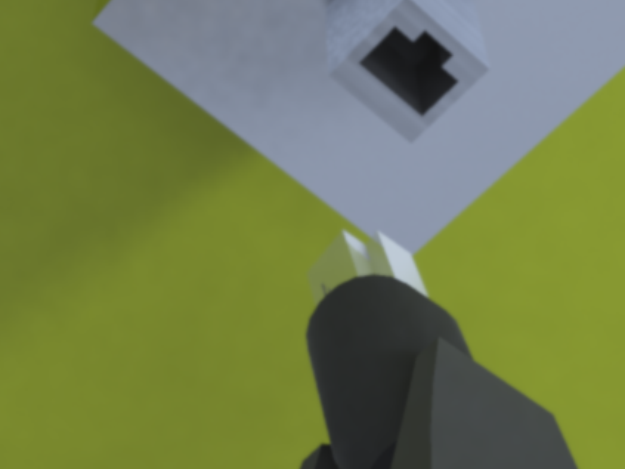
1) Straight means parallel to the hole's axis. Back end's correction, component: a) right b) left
b

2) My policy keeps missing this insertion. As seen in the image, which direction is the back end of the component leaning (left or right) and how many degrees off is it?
Right, 7 degrees

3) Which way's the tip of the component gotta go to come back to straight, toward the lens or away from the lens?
Toward

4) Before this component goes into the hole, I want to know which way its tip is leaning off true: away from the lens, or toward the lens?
Away from the lens

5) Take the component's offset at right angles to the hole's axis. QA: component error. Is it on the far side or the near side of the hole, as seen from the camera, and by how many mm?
Far side, 4.4 mm

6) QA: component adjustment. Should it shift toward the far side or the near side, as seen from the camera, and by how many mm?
Near side, 4.4 mm

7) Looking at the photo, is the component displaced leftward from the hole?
Yes

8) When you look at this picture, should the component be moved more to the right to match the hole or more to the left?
right

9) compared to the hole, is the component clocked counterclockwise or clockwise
counterclockwise

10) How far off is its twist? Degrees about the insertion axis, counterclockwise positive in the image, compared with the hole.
+3

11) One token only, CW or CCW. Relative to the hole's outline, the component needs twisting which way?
CW
